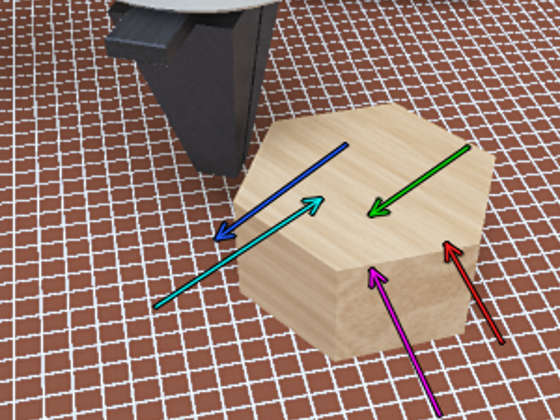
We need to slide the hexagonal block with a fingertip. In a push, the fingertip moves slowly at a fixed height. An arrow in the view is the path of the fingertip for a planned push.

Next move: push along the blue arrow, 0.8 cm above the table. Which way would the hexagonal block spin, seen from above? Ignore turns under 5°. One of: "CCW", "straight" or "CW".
CCW
